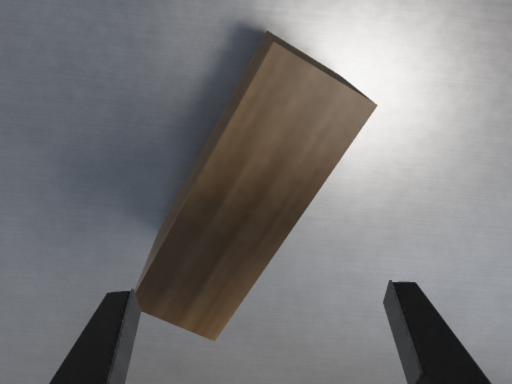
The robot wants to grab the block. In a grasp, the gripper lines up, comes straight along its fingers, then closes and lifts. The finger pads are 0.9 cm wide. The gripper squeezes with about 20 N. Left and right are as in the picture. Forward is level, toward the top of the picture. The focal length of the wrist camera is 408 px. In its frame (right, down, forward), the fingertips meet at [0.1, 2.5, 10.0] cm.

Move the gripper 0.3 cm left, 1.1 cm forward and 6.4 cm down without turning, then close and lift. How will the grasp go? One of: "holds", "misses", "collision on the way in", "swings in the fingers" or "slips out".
holds
